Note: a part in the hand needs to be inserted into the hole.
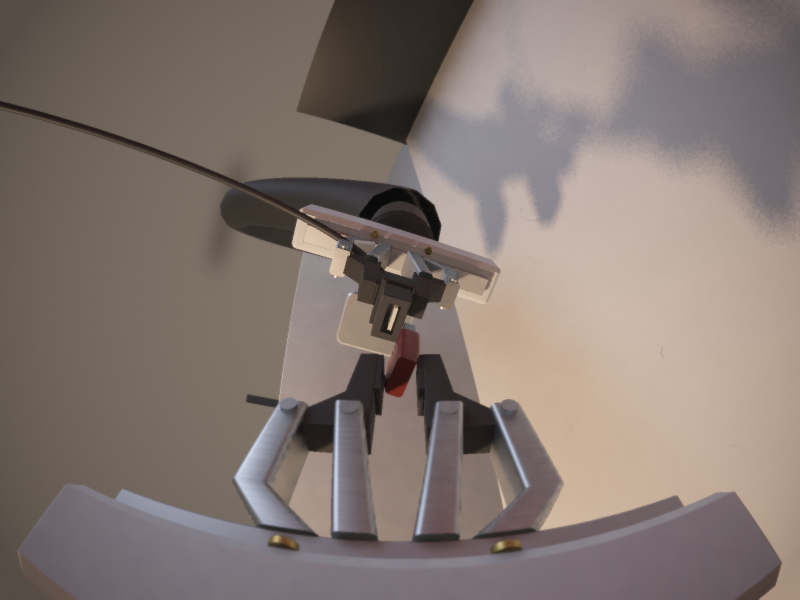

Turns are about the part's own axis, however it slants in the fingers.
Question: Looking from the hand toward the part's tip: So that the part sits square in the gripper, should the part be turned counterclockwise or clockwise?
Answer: Counterclockwise
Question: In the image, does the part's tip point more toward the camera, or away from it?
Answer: Away
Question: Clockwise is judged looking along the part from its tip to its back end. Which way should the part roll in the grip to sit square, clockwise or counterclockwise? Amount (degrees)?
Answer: Clockwise, 20 deg
